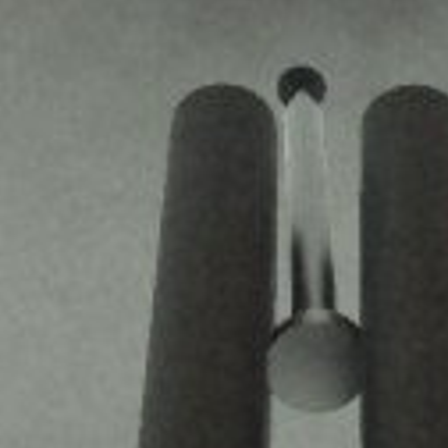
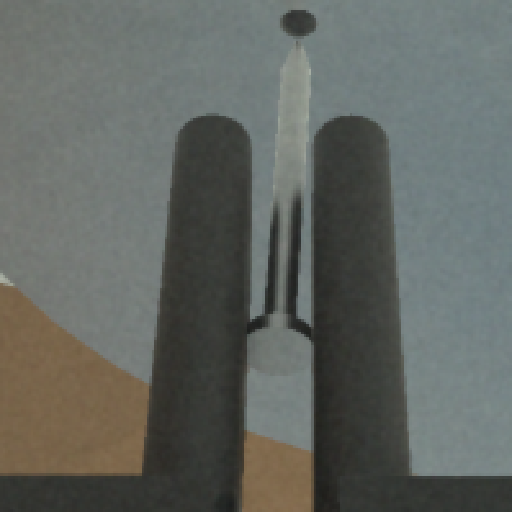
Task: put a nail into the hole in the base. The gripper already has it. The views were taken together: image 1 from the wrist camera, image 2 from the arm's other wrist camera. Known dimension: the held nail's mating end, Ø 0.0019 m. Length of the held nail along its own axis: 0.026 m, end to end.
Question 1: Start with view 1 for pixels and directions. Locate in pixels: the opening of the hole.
[301, 88]
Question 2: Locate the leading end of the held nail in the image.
[301, 91]
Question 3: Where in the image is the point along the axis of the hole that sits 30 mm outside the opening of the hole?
[294, 397]
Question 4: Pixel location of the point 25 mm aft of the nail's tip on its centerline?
[317, 352]
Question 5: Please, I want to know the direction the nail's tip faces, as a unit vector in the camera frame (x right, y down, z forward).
[-0.05, -0.26, 0.96]
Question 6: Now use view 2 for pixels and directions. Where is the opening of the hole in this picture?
[298, 23]
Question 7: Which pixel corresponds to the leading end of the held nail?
[298, 41]
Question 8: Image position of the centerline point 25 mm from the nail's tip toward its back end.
[278, 335]
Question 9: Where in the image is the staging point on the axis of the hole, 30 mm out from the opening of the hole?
[293, 391]
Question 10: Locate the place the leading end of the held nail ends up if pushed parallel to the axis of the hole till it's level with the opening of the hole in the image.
[298, 28]
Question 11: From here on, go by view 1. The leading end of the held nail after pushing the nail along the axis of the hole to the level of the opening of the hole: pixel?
[301, 81]
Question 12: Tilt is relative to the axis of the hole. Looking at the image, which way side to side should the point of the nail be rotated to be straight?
Right
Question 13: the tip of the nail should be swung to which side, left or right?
right
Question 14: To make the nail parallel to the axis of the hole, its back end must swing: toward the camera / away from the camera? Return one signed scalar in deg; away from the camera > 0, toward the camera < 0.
-1
